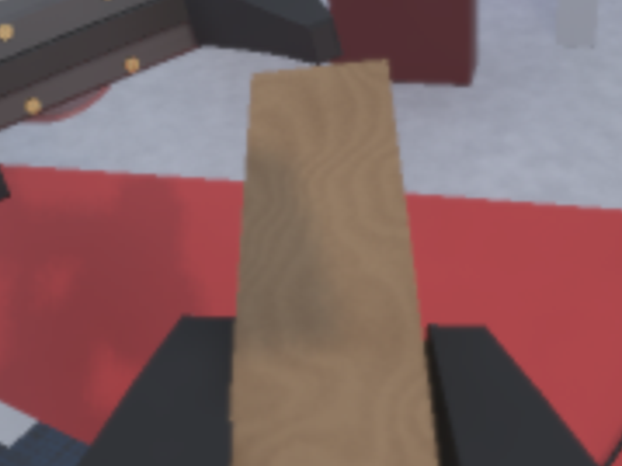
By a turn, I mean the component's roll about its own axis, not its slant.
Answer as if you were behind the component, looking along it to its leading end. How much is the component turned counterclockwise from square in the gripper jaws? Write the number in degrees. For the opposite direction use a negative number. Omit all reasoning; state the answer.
10

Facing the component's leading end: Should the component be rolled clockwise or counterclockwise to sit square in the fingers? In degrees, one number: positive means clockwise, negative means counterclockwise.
-10

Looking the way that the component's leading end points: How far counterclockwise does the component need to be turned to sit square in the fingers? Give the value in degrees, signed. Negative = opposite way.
-10

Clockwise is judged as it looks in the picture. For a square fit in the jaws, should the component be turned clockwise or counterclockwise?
Clockwise
